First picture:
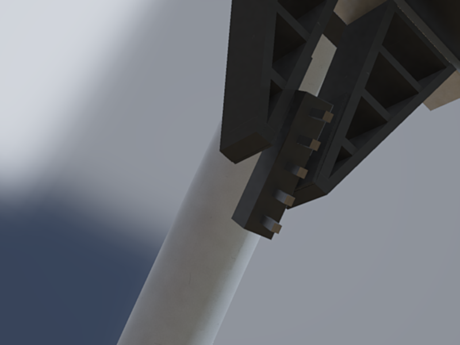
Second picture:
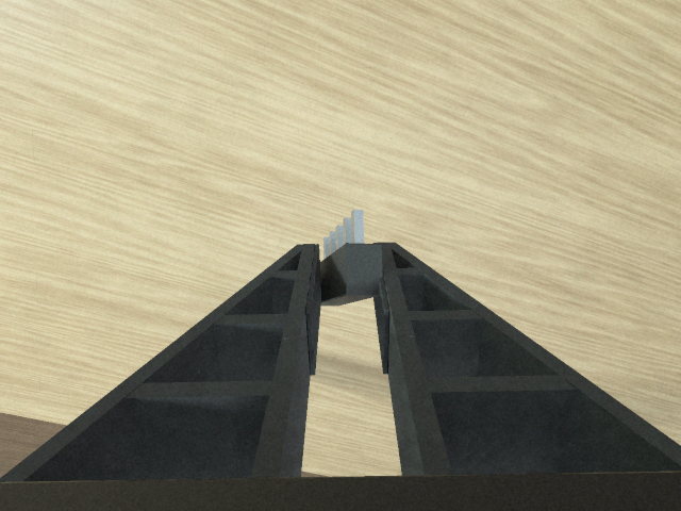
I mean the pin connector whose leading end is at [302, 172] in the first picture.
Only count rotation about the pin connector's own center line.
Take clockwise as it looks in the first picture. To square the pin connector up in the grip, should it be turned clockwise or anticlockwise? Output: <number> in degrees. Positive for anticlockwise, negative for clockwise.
-16
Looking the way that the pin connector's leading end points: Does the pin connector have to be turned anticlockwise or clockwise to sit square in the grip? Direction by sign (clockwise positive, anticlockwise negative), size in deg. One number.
-16
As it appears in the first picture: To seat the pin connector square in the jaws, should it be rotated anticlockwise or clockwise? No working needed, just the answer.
Clockwise
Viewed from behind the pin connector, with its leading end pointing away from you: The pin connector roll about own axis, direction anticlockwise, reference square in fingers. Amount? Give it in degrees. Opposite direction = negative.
-16
